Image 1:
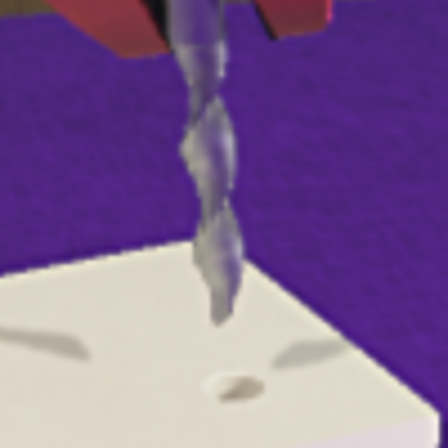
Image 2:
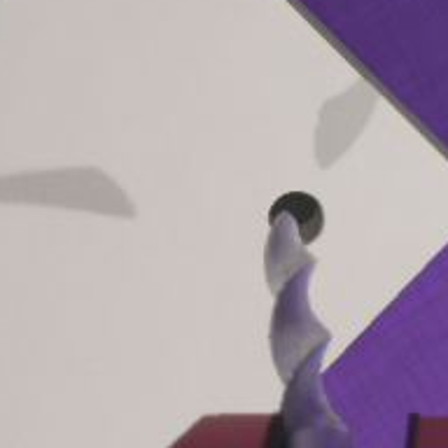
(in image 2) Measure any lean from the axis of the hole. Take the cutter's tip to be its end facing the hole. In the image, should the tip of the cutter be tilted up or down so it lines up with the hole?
down
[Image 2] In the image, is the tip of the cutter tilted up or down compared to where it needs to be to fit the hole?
up
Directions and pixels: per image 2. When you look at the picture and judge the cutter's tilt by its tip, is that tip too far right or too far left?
The tip is too far left.
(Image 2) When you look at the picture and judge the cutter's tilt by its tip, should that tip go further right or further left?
The tip should go further right.
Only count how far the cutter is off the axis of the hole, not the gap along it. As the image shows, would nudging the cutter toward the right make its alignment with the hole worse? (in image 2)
No
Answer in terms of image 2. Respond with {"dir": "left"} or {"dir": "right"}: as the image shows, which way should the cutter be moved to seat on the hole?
{"dir": "right"}
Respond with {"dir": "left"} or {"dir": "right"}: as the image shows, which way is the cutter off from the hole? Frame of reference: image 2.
{"dir": "left"}
